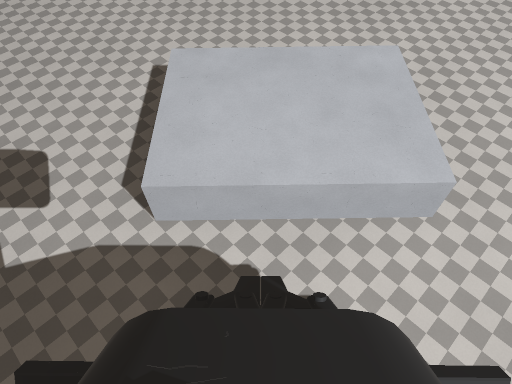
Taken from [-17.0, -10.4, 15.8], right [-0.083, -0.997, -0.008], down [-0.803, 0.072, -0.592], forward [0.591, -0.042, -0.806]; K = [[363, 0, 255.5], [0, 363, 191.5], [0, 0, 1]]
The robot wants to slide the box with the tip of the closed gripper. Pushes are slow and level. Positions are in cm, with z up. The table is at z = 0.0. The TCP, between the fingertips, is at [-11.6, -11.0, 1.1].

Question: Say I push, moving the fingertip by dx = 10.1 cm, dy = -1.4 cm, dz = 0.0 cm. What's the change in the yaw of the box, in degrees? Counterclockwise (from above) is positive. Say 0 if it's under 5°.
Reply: -8

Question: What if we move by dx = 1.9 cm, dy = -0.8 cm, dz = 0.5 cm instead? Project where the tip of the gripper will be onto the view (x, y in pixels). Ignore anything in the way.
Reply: [274, 248]

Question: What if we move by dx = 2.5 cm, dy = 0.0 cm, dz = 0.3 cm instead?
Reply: [255, 239]
